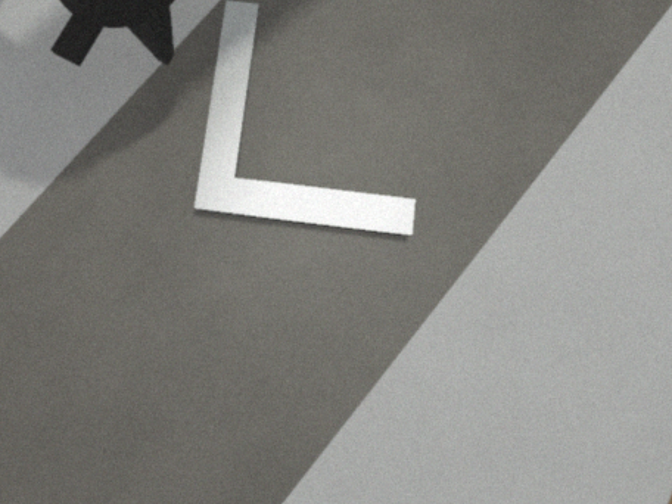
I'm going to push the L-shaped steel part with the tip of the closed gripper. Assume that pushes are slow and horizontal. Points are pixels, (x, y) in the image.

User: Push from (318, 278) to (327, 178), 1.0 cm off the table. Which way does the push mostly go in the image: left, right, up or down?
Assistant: up

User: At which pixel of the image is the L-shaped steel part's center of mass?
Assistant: (269, 150)

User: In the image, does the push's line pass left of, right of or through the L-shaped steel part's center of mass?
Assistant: Right of it

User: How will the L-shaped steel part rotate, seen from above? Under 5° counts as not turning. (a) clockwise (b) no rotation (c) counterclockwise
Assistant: c
